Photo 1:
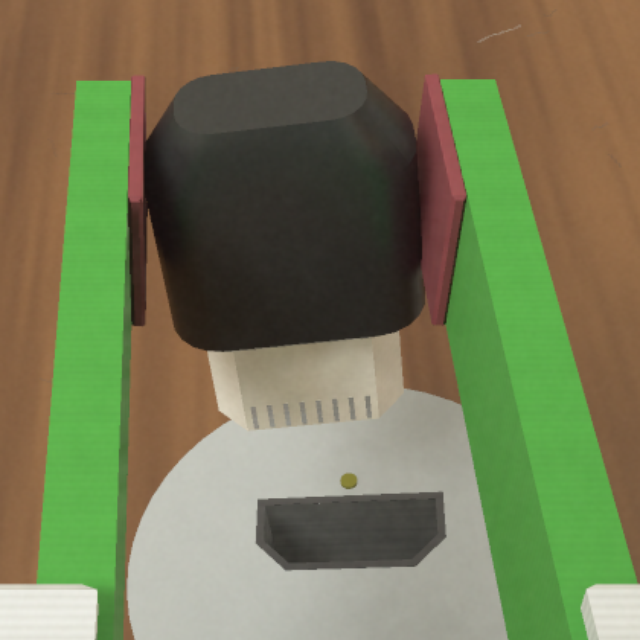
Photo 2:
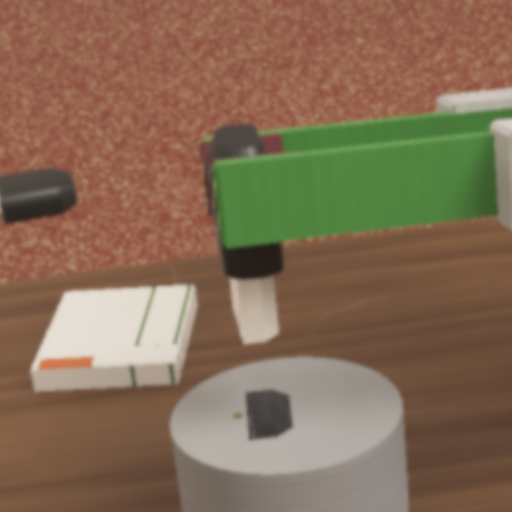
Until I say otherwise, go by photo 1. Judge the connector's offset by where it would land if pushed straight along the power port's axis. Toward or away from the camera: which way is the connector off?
Away from the camera

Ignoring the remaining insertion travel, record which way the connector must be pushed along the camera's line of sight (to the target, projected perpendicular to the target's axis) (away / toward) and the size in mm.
Toward, 0.8 mm

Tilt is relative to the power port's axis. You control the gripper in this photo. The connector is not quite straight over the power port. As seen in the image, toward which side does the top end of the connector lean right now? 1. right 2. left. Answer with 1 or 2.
1

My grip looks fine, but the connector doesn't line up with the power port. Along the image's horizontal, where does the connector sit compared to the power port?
To the left of it.

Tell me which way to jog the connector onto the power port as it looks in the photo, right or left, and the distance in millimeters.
Right, 1.5 millimeters

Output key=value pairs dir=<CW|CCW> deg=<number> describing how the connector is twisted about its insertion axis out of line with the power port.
dir=CCW deg=4.9

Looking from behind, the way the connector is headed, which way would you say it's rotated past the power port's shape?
Counterclockwise.
